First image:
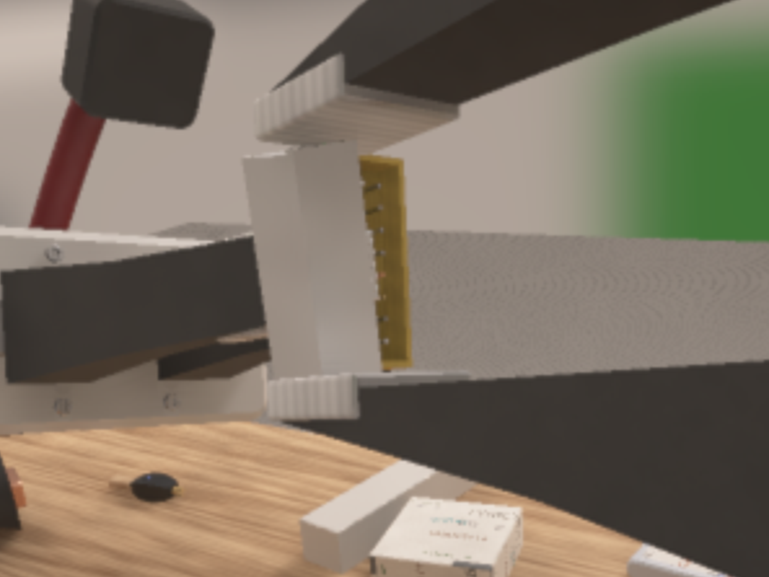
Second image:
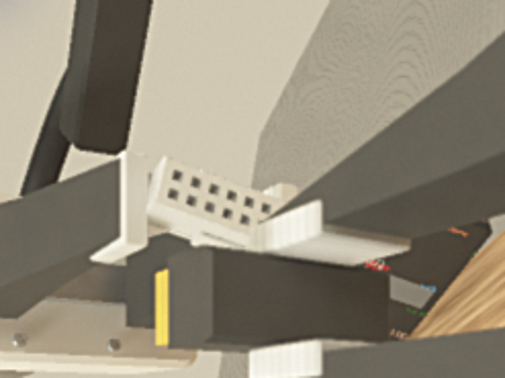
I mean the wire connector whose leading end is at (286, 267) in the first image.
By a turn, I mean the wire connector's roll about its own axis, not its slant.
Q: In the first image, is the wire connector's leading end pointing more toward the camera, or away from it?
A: Away

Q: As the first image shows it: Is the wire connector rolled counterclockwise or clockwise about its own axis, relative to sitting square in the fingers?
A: Counterclockwise
